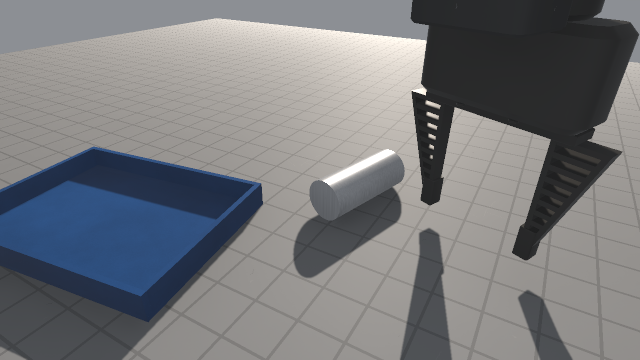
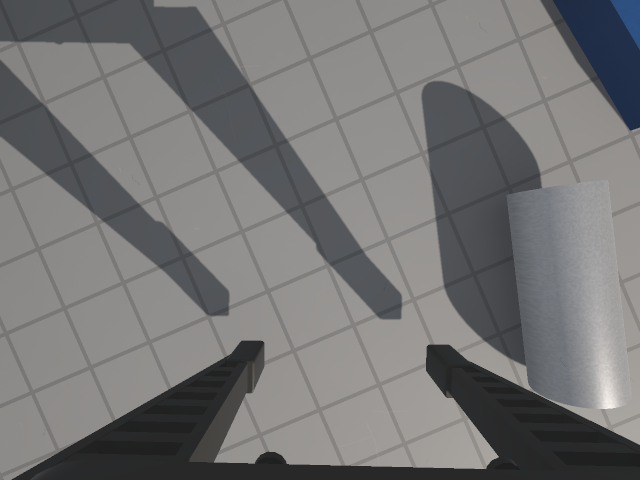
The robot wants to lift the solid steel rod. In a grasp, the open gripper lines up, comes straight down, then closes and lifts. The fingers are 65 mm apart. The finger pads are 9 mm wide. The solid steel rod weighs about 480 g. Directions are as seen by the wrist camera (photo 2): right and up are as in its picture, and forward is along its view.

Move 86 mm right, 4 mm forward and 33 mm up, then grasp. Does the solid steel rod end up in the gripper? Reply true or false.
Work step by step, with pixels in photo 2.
Open fingertips: [472, 271] and [630, 274]
Their height above the table: 8 mm
Way in: clear.
The fingers overlap it by 24 mm from their tips.
Width at the pads: 33 mm
Once gripped, the pads press on it about 5° from head-on.
Weight: about 480 g
Center of mass: [564, 288], 5 mm horizontally from the middle of where it's gripped
The pads can hold that.
Answer: true

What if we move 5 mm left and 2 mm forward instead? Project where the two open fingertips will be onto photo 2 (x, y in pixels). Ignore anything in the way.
[252, 353] and [411, 356]
